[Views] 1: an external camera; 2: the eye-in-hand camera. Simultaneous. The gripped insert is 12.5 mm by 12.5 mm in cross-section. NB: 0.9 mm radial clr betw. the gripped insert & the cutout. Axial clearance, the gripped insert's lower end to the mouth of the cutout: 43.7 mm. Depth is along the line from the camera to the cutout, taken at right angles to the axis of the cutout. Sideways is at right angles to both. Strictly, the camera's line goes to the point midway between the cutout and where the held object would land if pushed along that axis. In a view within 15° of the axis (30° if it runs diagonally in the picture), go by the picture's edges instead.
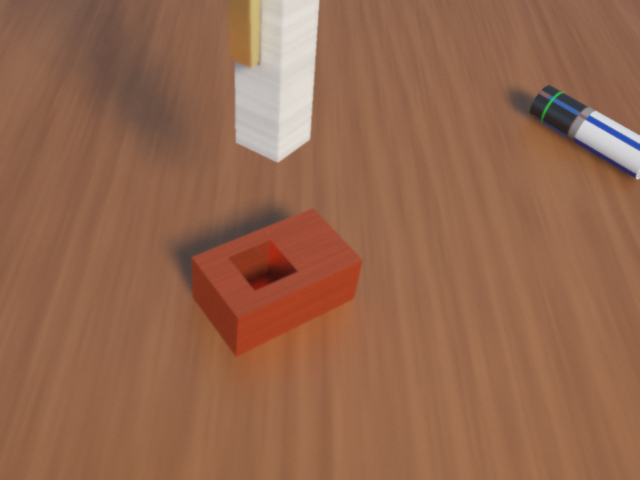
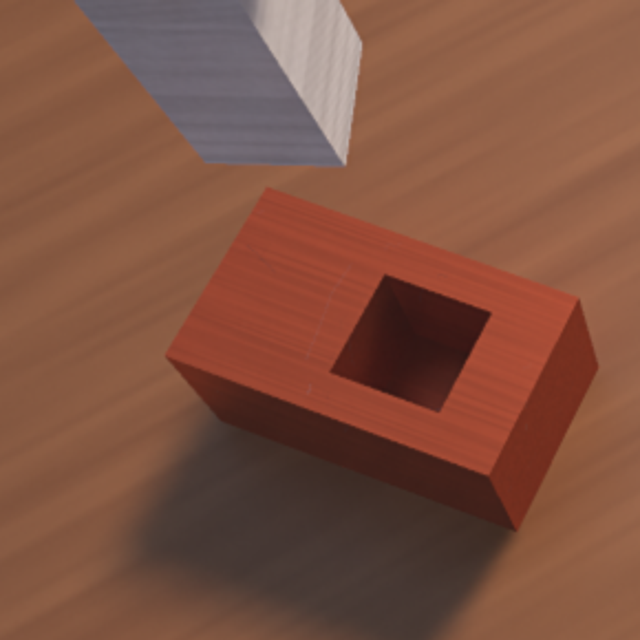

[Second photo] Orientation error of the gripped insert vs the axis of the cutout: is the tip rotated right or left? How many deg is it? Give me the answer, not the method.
Right, 4°

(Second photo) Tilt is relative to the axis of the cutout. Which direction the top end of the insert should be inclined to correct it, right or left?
It should be inclined to the right.

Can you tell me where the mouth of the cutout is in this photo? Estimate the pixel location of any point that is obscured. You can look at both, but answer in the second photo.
(411, 342)

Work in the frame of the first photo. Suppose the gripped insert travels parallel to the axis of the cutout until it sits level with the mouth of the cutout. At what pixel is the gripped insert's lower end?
(262, 264)

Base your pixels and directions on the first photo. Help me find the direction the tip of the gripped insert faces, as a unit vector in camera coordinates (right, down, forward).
[-0.07, 0.75, 0.66]

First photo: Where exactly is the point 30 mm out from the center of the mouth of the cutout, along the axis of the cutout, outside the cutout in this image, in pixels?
(269, 184)

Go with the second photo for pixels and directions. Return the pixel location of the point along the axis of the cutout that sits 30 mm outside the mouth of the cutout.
(332, 192)

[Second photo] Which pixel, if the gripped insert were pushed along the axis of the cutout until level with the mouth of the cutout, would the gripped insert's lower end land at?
(411, 342)

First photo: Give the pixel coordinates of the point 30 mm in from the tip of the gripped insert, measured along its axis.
(276, 20)

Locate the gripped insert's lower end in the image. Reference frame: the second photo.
(284, 102)

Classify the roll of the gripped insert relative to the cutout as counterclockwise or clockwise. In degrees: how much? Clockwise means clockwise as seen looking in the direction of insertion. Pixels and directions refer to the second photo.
Counterclockwise, 19°

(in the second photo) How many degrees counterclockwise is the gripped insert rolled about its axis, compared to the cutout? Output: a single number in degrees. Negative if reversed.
+19

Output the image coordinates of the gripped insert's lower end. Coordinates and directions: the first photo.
(273, 140)

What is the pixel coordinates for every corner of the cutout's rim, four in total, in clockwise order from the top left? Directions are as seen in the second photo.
(384, 273), (492, 312), (439, 413), (328, 372)

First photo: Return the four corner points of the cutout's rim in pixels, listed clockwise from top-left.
(227, 257), (270, 239), (298, 271), (254, 291)

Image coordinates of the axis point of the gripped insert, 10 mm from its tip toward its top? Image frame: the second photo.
(238, 32)

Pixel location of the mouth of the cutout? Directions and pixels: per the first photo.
(262, 264)
